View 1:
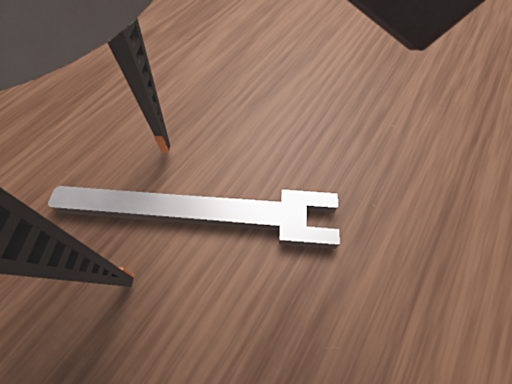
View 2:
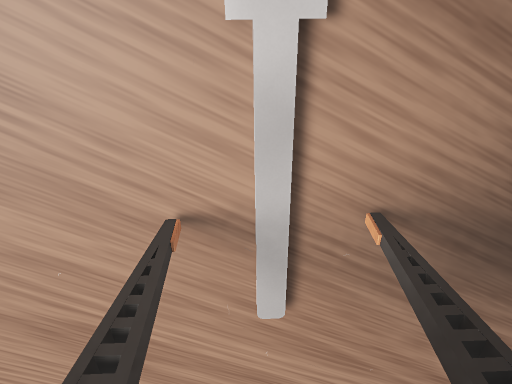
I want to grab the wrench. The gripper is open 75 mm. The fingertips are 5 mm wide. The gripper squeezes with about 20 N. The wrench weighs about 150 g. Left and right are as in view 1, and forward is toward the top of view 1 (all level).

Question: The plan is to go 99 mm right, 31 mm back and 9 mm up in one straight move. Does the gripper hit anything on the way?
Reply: No.
